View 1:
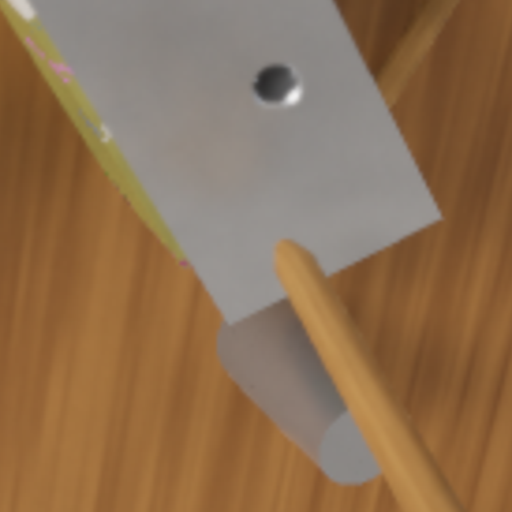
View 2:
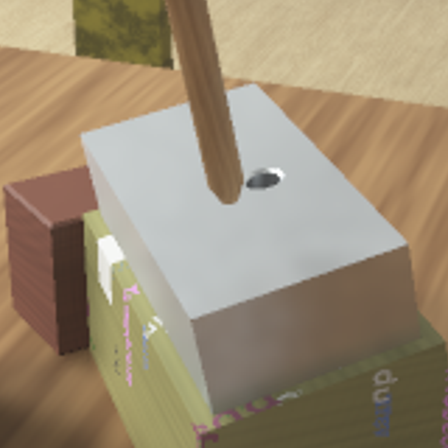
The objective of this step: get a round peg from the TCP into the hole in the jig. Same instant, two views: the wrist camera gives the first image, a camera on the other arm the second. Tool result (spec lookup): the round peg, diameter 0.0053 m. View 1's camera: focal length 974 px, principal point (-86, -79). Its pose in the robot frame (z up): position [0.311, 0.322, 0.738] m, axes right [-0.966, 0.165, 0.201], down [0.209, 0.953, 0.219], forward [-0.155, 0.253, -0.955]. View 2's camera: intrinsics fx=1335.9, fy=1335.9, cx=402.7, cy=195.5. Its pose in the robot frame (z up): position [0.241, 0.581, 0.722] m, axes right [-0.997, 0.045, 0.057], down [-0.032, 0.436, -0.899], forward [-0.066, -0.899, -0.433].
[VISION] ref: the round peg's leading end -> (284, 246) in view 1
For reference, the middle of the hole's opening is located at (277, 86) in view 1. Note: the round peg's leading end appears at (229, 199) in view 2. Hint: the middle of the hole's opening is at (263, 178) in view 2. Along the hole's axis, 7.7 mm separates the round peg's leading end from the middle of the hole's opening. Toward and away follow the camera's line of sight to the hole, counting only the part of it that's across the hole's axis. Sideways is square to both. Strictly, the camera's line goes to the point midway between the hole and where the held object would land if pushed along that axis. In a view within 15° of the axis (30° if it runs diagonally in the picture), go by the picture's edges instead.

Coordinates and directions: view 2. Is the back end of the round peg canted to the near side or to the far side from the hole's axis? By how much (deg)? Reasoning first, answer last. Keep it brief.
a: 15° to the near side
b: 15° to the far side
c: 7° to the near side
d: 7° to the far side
Tip at (229, 199)
30 mm back along its center line: (190, 22)
If it were straight, that would be at (190, 10)
The difference has a component of 10.6 px to the near side
At about 2.7 px/mm, that's 10.6 / 2.7 = 3.9 mm
Its back end leans asin(3.9 / 30) = 7° that way, so its tip points to the far side
=> c
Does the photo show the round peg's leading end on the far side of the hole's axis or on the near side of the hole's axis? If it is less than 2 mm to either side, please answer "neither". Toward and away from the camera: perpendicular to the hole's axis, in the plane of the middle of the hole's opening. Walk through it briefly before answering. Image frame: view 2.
View 2: tip at (229, 199), hole at (263, 178)
View 1: tip at (284, 246), hole at (277, 86)
Let g be the gap along the axis, d the offset away from view 2's camera, and s the offset to the right in view 2
s ≈ -5.6 mm
In view 2 it looks -2.1 mm out along the axis: 0.88 g + 0.47 d + 0.01 s = -2.1
In view 1 it looks 16.6 mm out along the axis: 0.58 g - 0.75 d + 0.32 s = 16.6
Solving: g = 7.6 mm, d = -18.6 mm
=> Near side
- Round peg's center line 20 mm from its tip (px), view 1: (358, 376)
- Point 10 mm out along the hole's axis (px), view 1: (309, 125)
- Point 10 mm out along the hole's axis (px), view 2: (252, 124)
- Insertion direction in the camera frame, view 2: [0.11, 0.86, 0.50]
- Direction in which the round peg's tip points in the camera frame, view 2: [0.10, 0.79, 0.61]
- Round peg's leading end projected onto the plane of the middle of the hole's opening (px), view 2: (238, 243)
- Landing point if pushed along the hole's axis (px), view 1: (262, 211)
